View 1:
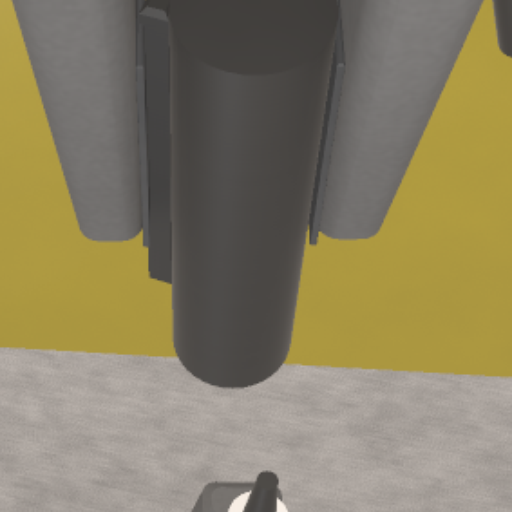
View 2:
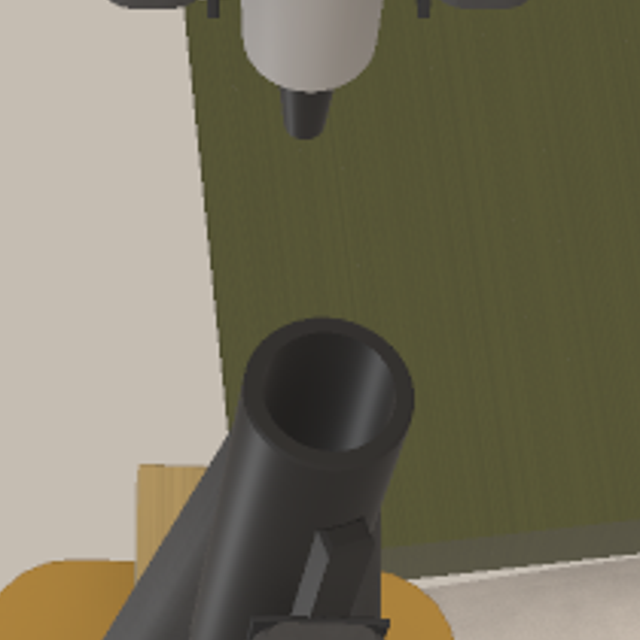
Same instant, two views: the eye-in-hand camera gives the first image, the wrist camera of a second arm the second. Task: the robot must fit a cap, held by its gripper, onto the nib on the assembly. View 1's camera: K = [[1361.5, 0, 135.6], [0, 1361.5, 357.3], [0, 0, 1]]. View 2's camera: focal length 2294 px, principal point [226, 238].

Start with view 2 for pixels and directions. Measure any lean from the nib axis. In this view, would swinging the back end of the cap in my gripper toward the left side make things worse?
Yes

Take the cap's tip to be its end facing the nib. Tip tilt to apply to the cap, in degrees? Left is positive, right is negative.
+5°

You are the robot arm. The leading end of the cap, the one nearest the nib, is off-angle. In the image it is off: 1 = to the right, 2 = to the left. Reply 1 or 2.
1

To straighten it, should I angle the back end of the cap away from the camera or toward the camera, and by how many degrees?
Away from the camera, 4 degrees

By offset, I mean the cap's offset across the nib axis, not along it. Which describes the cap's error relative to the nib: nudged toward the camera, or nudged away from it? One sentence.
It's nudged toward the camera.

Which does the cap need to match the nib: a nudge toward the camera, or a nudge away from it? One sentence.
It needs a nudge away from the camera.

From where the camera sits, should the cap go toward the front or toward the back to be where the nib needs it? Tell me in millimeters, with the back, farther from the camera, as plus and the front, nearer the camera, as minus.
+6.8 mm

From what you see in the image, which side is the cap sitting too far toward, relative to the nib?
The right

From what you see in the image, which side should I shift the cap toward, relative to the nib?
The left
